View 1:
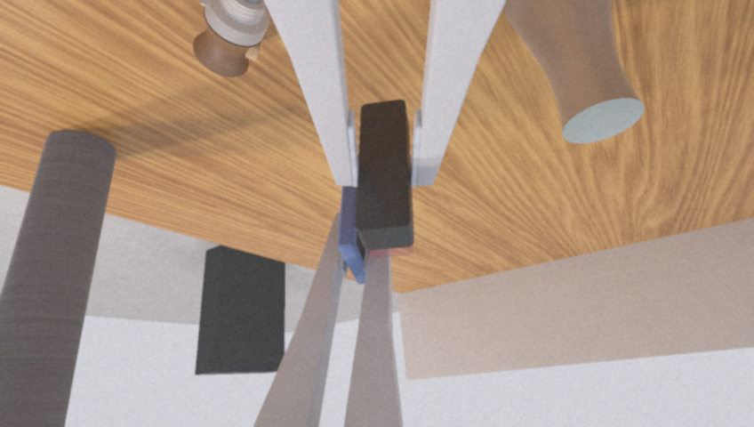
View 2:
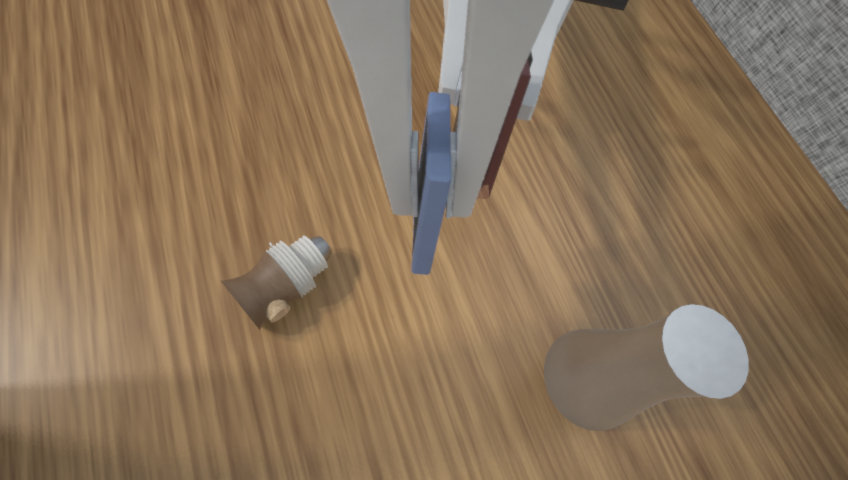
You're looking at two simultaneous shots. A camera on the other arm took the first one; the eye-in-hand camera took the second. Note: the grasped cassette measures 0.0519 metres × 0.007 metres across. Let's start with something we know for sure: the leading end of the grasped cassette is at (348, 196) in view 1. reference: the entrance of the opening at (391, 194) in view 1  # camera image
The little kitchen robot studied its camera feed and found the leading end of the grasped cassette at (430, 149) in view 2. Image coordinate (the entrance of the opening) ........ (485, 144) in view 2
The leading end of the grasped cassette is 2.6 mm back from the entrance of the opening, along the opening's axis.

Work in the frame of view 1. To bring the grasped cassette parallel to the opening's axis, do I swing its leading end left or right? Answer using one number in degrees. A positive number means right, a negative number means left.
1
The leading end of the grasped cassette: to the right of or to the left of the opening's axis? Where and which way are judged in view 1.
Left
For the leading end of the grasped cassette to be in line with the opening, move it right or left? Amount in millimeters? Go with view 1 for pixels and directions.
18.6 mm right
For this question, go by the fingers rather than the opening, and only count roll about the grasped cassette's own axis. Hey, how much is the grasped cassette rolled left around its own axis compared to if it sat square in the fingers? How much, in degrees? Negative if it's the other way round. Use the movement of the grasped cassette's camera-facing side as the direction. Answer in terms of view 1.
-6
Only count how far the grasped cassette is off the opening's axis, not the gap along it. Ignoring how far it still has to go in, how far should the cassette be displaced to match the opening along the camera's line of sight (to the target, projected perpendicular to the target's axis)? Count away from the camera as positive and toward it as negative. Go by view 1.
-8.5 mm
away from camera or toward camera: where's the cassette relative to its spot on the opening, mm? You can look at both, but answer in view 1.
away from camera, 8.5 mm
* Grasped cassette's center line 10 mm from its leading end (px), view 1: (353, 208)
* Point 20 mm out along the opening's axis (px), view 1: (397, 219)
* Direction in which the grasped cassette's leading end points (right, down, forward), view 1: [-0.19, -0.55, -0.81]
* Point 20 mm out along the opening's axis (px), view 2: (488, 184)
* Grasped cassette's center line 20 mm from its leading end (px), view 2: (429, 190)
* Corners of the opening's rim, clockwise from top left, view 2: (491, 81), (515, 84), (481, 192), (462, 190)
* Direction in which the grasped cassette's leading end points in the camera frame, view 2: [0.02, -0.81, 0.58]
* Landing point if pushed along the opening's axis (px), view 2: (430, 145)
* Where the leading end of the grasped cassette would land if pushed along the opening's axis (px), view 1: (346, 192)
